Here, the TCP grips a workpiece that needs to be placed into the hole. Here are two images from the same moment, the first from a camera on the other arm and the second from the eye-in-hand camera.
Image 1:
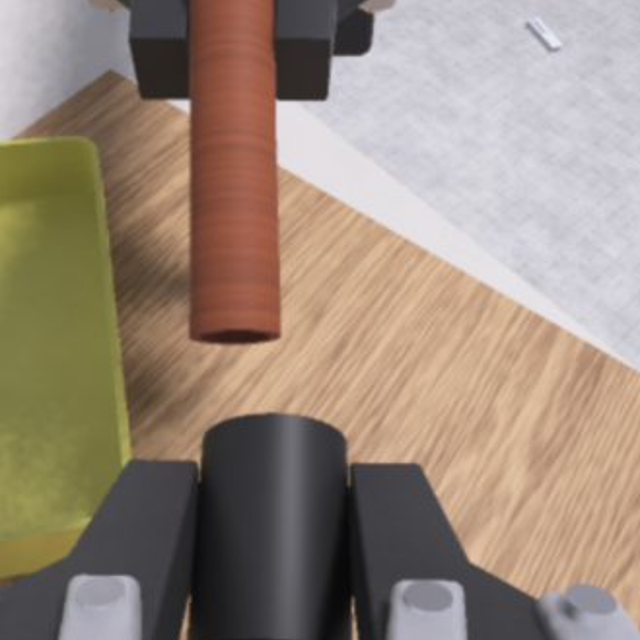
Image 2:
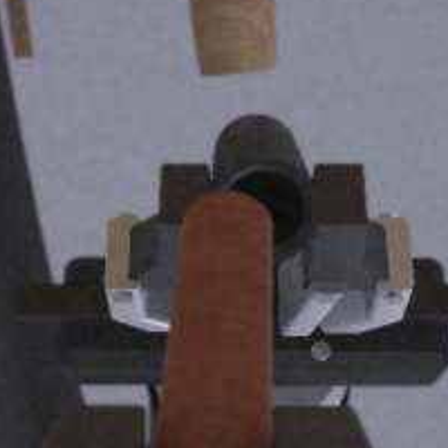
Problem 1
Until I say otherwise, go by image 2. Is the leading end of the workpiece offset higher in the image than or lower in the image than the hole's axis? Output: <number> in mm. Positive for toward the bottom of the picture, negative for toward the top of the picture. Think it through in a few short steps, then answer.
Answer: Tip at [227, 227], hole at [263, 211]
Gap along the axis ≈ 19.4 mm
Pushed straight in, it lands at [227, 198]
Its miss has a component of 13.3 px toward the top of the picture
Scale that way ≈ 5.23 px/mm
Offset = 13.3 / 5.23 = 2.5 mm
So: -2.5
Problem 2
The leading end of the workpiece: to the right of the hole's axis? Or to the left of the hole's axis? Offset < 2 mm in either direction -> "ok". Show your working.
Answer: Tip at [227, 227], hole at [263, 211]
Gap along the axis ≈ 19.4 mm
Pushed straight in, it lands at [227, 198]
Its miss has a component of 36.3 px to the left
Scale that way ≈ 5.41 px/mm
Offset = 36.3 / 5.41 = 6.7 mm
So: left
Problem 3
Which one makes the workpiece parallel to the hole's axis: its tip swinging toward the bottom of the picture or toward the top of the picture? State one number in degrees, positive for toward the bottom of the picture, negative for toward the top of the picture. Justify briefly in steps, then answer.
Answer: Tip at [227, 227]
30 mm back along its center line: [218, 360]
If it were straight, that would be at [226, 290]
The difference has a component of 75.8 px toward the bottom of the picture
At about 6.95 px/mm, that's 75.8 / 6.95 = 10.9 mm
Its back end leans asin(10.9 / 30) = 21° that way, so its tip points toward the top of the picture
So: 21
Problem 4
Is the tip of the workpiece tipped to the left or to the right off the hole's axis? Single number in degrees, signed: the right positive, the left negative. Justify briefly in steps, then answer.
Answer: Tip at [227, 227]
30 mm back along its center line: [218, 360]
If it were straight, that would be at [226, 290]
The difference has a component of 7.8 px to the left
At about 7.46 px/mm, that's 7.8 / 7.46 = 1.0 mm
Its back end leans asin(1.0 / 30) = 2° that way, so its tip points to the right
So: 2
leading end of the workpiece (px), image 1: [235, 337]
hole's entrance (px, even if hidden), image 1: [274, 444]
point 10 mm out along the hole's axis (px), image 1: [276, 382]
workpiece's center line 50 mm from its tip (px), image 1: [232, 52]
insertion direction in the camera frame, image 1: [-0.02, 0.83, -0.55]
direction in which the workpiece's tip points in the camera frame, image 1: [0.02, 0.98, -0.21]
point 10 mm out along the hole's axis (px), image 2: [265, 226]
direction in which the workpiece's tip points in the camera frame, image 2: [0.06, -0.60, 0.80]
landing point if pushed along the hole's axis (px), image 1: [228, 451]
